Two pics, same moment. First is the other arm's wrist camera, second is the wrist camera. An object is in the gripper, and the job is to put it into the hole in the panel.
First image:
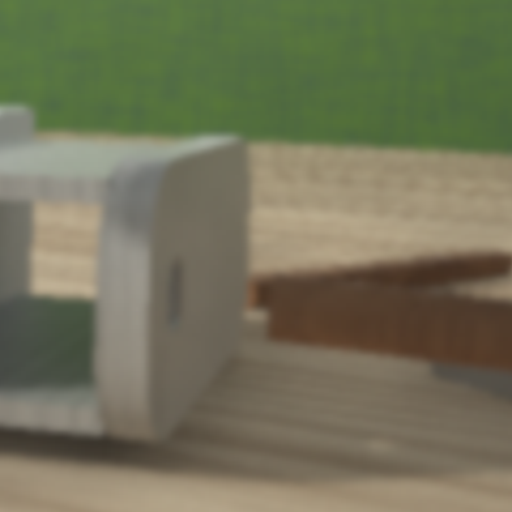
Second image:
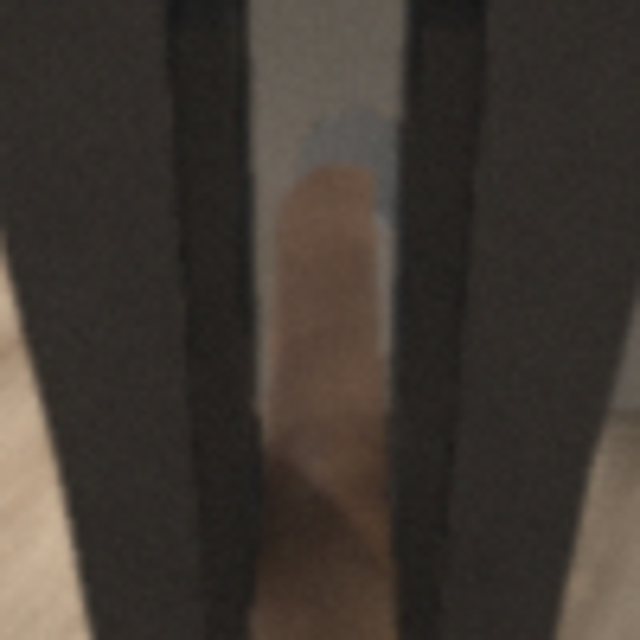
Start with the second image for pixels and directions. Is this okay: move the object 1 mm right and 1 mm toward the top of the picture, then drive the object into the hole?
No. Tilt the object's back end 3° toward the top of the picture, pivoting on its tip. Then make that move, and guide it straight in.
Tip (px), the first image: (272, 307)
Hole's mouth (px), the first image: (176, 294)
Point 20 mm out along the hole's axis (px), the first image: (343, 305)
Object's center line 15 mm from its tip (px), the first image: (402, 322)
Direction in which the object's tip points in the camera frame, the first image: [-0.97, -0.09, 0.24]
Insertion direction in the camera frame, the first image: [-0.97, -0.04, 0.25]
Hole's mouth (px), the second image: (360, 174)
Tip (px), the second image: (337, 225)
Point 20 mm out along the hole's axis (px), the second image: (359, 250)
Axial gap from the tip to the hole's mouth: 12 mm
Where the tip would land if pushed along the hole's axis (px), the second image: (339, 181)
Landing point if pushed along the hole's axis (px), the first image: (173, 300)
